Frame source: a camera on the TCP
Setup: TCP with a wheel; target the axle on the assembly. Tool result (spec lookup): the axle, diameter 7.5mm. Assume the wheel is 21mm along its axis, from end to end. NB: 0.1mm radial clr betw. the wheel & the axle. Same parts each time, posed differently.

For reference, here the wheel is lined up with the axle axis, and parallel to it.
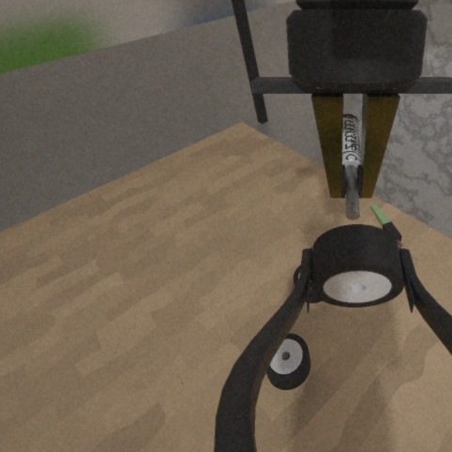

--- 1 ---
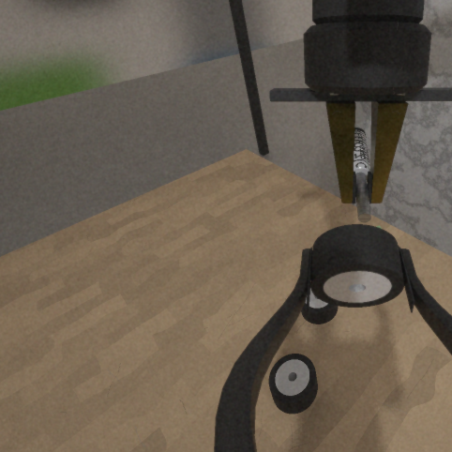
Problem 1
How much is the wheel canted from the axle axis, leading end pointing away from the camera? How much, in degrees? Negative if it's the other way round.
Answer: -6
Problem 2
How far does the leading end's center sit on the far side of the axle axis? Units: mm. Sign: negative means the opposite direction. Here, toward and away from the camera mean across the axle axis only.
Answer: -5
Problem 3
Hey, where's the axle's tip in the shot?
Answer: (364, 218)
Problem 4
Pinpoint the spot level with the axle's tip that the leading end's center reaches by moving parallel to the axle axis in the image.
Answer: (352, 213)
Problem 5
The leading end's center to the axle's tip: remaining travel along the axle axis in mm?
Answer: 24 mm

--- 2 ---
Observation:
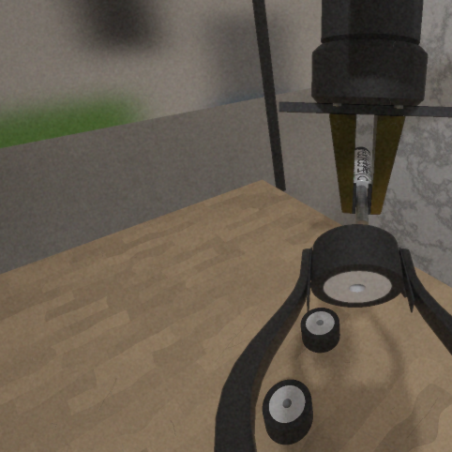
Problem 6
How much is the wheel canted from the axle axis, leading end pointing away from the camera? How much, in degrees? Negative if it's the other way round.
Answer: -13
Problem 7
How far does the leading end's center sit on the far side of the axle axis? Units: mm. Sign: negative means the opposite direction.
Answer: -8
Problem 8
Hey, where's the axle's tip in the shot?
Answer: (362, 225)
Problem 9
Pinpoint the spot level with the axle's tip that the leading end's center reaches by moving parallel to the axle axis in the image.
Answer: (355, 214)
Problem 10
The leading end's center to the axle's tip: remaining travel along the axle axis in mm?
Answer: 27 mm

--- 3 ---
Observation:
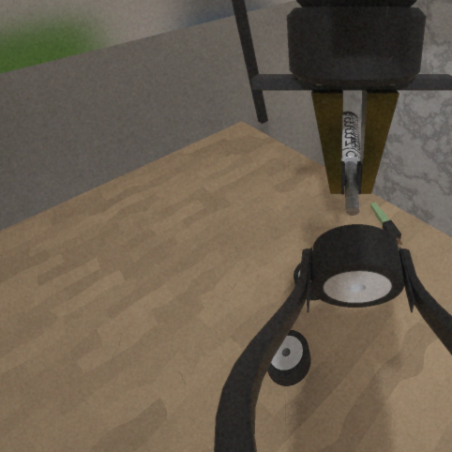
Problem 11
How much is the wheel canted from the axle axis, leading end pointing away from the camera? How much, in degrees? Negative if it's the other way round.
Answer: 0
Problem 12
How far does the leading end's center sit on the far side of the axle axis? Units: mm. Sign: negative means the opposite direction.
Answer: 0
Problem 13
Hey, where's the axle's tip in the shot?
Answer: (352, 211)
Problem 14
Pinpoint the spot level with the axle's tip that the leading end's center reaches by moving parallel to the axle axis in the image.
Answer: (352, 211)
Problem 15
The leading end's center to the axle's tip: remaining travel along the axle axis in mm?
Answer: 23 mm

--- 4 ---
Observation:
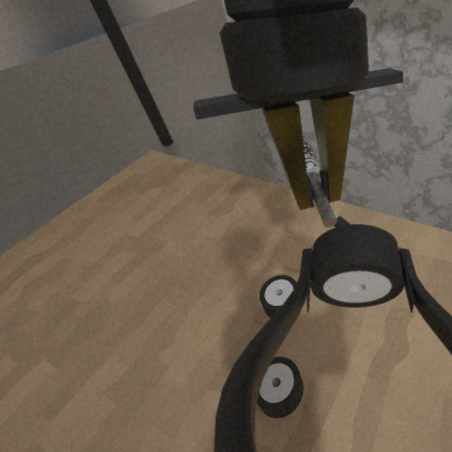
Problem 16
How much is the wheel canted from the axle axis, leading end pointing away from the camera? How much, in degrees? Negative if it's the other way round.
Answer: +5
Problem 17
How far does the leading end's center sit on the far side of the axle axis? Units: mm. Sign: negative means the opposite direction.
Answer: +2
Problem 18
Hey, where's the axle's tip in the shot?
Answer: (330, 222)
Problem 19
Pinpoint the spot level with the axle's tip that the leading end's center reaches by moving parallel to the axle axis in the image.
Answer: (342, 220)
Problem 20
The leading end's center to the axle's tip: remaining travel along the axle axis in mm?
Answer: 18 mm

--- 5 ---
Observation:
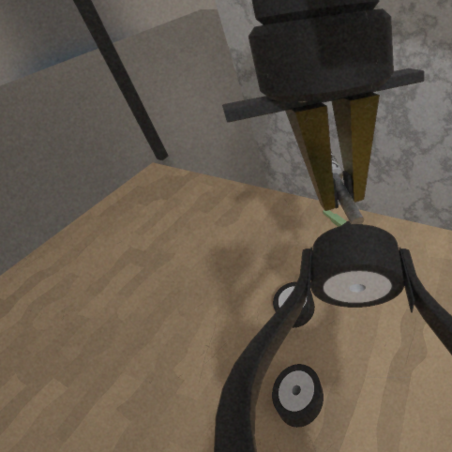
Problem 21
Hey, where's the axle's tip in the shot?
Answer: (357, 222)
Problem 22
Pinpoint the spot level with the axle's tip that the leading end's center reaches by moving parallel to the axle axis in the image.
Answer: (344, 227)
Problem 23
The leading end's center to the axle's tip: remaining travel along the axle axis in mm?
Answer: 14 mm

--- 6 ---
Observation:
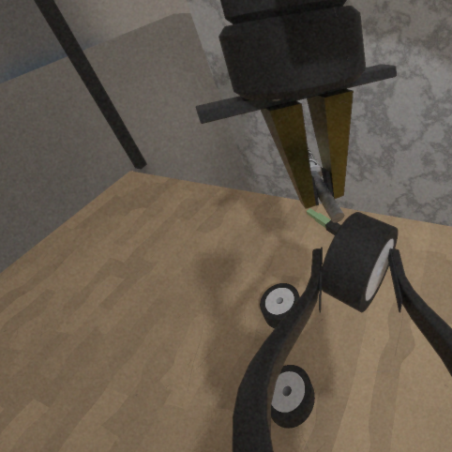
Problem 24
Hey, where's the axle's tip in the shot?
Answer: (338, 217)
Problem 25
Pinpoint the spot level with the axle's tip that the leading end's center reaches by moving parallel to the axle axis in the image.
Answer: (326, 223)
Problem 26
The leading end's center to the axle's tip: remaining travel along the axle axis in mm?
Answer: 19 mm

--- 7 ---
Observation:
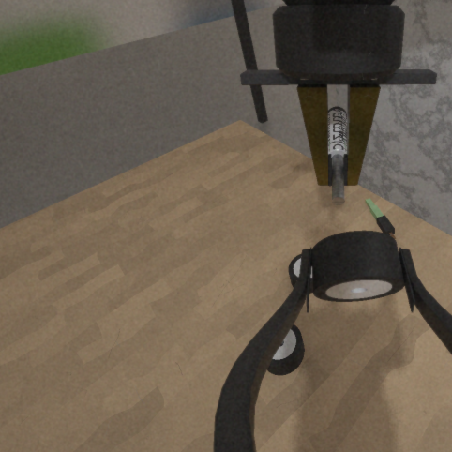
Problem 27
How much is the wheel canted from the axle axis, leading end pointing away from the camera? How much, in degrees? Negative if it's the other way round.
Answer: -11
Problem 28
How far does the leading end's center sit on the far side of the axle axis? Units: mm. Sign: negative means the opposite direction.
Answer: -2
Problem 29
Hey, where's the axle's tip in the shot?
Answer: (338, 201)
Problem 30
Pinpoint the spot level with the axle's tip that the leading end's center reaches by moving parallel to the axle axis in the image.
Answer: (351, 198)
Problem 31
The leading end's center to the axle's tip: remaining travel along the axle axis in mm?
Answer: 32 mm
